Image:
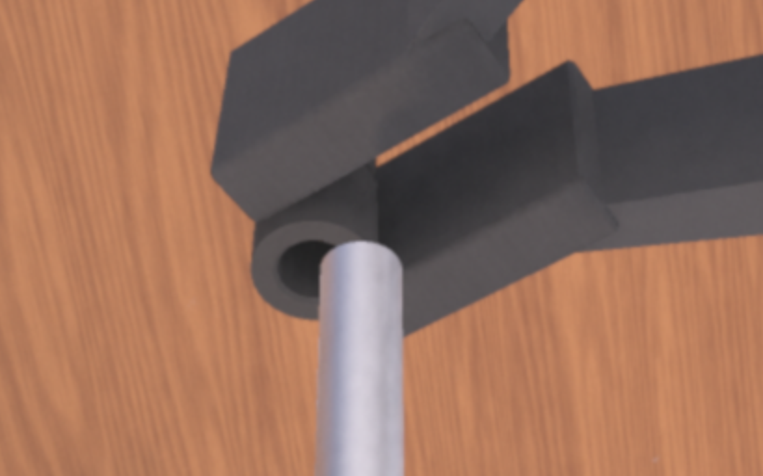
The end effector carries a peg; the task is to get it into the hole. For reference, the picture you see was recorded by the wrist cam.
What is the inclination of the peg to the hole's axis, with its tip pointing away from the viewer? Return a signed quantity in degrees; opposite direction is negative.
-8
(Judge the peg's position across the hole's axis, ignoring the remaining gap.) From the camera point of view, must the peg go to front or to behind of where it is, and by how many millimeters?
To behind, 14 mm
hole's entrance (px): [314, 272]
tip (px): [361, 270]
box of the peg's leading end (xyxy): [320, 241, 401, 297]
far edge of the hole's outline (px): [313, 300]
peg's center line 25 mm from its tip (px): [359, 465]
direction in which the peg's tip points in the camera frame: [0.00, -0.82, 0.58]
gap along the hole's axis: 17 mm
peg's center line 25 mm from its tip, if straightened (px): [360, 442]
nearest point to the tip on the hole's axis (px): [310, 367]
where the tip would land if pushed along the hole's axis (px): [361, 176]
